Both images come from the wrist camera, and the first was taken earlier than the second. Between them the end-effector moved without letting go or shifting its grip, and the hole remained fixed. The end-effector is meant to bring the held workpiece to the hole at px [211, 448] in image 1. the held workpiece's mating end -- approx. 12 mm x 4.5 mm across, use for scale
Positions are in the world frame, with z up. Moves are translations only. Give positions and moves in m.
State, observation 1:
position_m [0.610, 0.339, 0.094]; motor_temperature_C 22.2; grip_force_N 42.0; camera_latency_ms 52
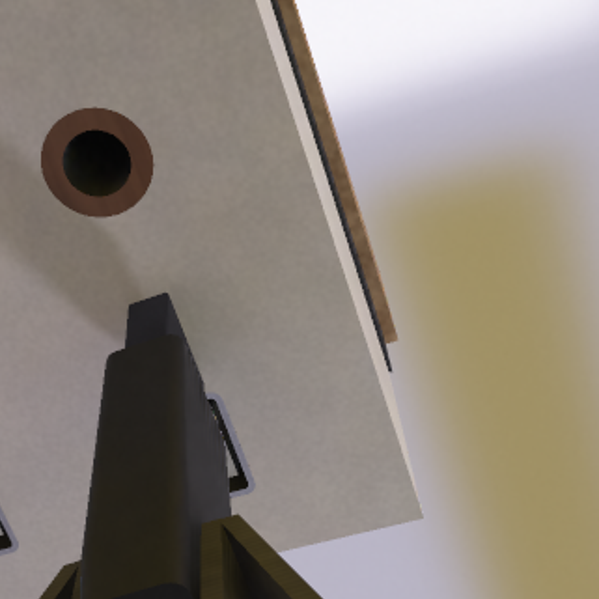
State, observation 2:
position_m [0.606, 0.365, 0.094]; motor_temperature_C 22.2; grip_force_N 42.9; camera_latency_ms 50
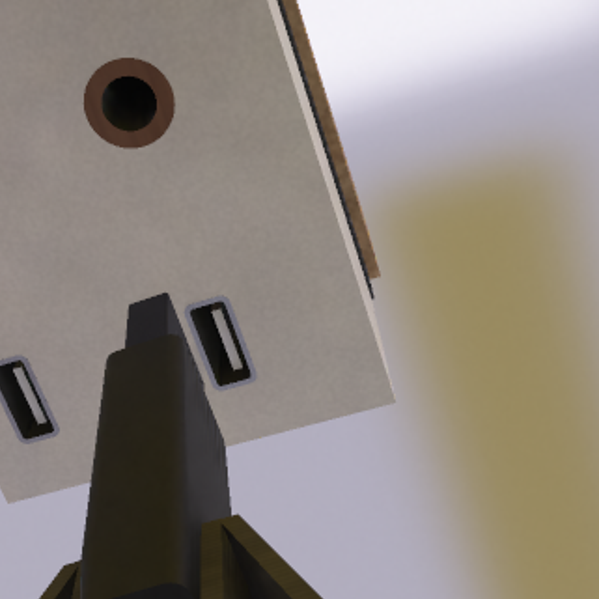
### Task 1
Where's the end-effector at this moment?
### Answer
[0.606, 0.365, 0.094]
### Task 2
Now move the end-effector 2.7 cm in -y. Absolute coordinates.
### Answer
[0.606, 0.338, 0.094]
